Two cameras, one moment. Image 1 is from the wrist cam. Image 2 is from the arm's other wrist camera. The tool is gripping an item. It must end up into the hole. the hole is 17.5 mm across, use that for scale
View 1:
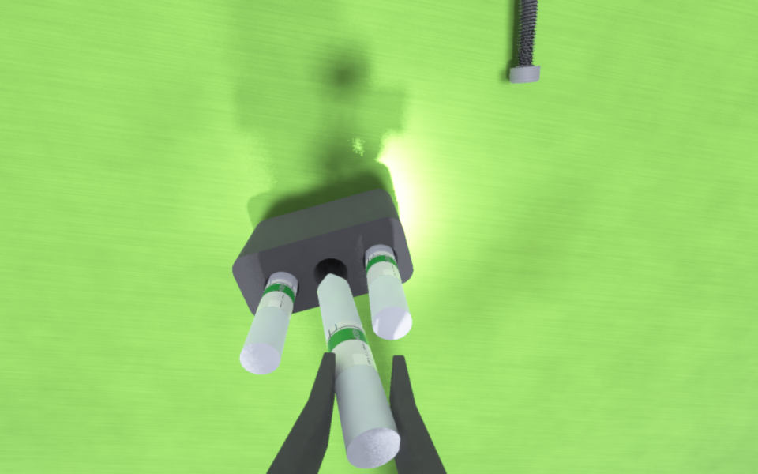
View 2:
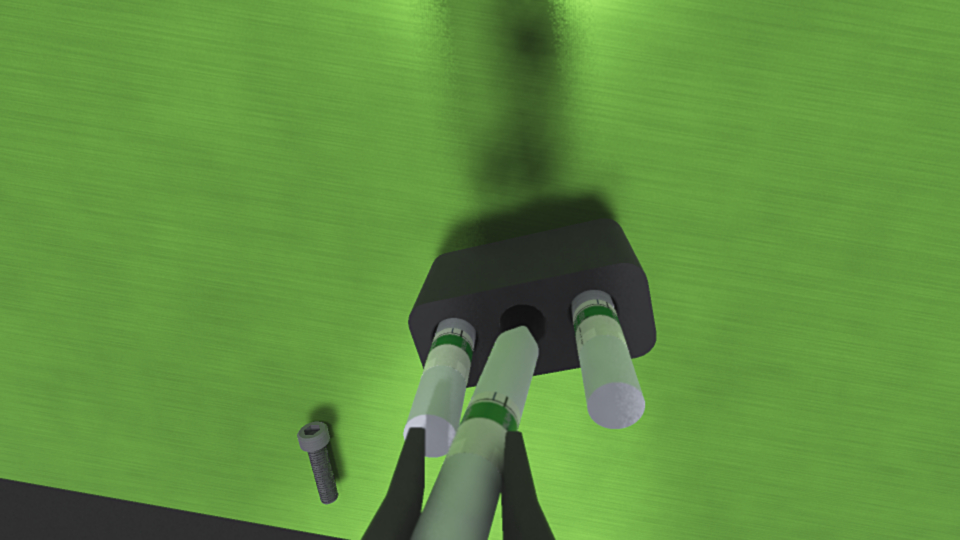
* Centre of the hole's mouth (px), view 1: [330, 274]
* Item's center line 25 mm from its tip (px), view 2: [510, 367]
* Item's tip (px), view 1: [330, 277]
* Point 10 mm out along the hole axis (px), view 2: [522, 339]
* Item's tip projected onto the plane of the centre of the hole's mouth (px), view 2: [523, 326]
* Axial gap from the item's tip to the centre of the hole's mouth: 3 mm
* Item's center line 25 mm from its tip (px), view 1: [336, 303]
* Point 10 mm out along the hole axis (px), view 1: [330, 283]
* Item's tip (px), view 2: [523, 330]
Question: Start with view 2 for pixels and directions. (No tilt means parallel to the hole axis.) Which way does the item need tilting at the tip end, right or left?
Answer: Left
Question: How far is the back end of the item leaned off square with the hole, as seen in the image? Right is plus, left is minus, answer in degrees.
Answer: -9.0°
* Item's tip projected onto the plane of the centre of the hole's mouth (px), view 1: [330, 273]
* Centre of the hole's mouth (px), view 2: [522, 326]
